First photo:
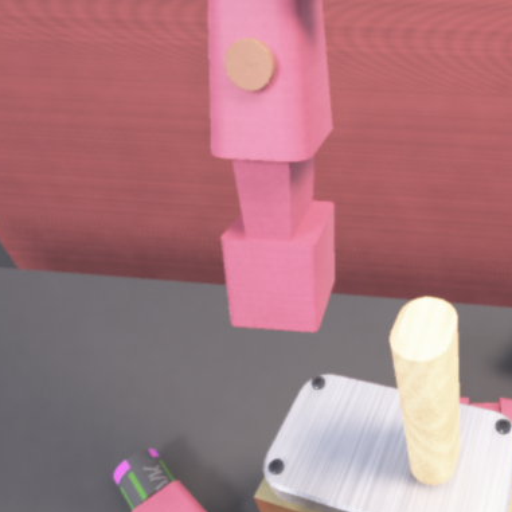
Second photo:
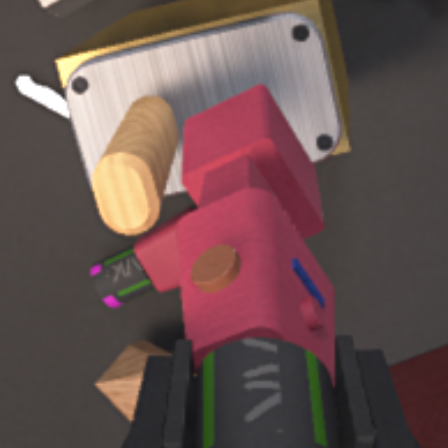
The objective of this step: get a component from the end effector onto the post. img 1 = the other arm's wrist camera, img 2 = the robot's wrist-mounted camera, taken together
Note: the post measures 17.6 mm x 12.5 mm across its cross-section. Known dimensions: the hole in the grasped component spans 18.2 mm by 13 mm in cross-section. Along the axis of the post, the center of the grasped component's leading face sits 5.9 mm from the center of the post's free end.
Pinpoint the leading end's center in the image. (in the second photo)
[251, 145]

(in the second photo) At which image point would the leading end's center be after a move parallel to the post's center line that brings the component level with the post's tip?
[250, 137]

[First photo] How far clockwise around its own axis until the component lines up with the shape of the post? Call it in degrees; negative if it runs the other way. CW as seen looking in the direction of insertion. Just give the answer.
15

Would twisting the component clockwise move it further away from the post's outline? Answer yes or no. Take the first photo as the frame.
No

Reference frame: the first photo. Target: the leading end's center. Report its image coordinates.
[286, 301]

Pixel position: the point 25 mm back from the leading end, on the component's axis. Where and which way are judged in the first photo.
[280, 185]

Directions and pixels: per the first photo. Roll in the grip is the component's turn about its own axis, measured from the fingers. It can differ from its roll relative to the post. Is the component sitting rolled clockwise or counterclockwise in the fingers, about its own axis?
Counterclockwise

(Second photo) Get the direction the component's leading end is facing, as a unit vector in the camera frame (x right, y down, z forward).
[-0.05, -0.57, 0.82]

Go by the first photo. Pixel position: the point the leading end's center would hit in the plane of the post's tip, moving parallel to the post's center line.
[293, 320]

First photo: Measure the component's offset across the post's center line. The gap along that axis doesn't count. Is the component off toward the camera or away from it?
away

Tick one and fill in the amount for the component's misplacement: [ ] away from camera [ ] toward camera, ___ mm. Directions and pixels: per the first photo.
Away from camera, 8 mm

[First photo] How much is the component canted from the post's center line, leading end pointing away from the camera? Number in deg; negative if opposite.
-14

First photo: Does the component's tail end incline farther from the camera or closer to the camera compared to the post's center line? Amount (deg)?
14 degrees farther

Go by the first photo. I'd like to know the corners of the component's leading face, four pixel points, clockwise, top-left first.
[261, 274], [335, 279], [317, 333], [229, 326]

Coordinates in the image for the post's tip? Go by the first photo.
[423, 321]

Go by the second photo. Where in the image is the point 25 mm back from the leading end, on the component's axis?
[255, 229]

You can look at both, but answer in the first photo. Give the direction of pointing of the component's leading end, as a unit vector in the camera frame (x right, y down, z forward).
[-0.03, 0.88, 0.48]

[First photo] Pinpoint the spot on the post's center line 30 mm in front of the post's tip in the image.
[412, 203]

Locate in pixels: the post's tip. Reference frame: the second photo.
[124, 197]

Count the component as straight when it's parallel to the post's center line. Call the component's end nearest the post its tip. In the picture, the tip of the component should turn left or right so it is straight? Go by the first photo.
right

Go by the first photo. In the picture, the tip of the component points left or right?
left

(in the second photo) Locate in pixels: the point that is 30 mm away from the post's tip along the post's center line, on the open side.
[101, 255]
